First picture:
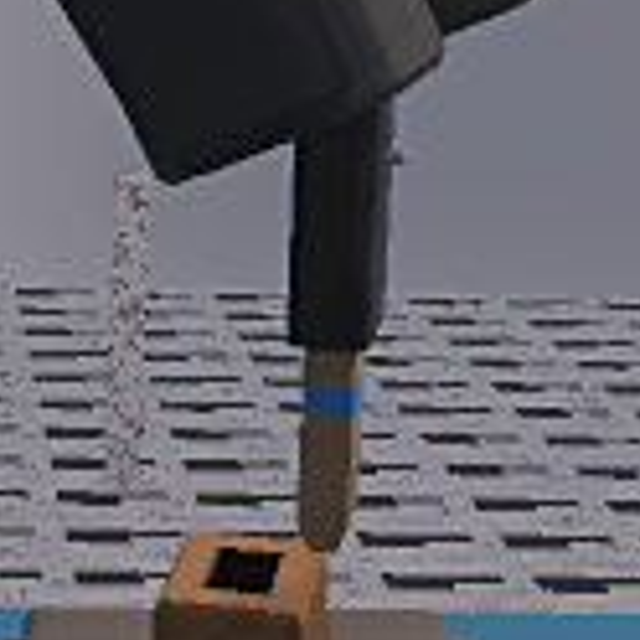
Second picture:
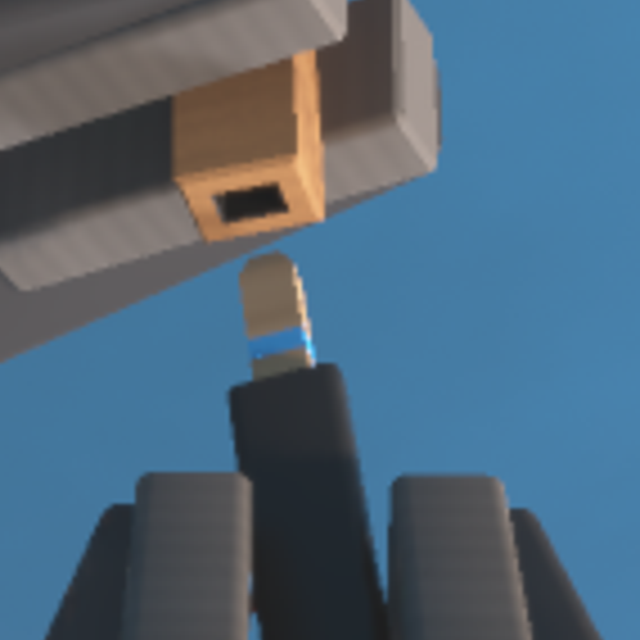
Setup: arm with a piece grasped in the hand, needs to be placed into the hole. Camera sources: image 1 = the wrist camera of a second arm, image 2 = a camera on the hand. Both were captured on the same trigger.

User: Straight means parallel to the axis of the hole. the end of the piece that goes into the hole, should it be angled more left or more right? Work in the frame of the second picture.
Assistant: right

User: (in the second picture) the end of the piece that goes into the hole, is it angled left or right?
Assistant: left

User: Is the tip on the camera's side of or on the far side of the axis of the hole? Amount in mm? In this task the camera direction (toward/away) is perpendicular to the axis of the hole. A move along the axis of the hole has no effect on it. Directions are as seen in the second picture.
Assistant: Far side, 4 mm

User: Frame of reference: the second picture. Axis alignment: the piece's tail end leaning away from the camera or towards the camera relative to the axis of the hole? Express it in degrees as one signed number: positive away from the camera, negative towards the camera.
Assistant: -2
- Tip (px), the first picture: [326, 545]
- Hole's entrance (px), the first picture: [242, 570]
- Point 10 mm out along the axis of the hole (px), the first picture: [248, 367]
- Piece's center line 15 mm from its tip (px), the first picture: [340, 223]
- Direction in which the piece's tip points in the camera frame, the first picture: [-0.03, 0.97, 0.24]
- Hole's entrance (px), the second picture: [250, 203]
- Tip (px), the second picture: [266, 259]
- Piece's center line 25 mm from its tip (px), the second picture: [320, 604]
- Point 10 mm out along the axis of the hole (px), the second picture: [254, 334]
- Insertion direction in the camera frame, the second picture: [-0.02, -0.77, 0.64]
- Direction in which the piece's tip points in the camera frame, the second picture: [-0.12, -0.74, 0.66]
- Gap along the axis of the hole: 2 mm
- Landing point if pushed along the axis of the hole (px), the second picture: [266, 238]
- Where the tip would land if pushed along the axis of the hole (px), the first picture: [324, 578]

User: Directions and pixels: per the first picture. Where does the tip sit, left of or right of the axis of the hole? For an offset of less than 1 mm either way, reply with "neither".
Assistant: Right

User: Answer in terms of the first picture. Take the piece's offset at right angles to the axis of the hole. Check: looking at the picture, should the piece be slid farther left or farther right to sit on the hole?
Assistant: Farther left
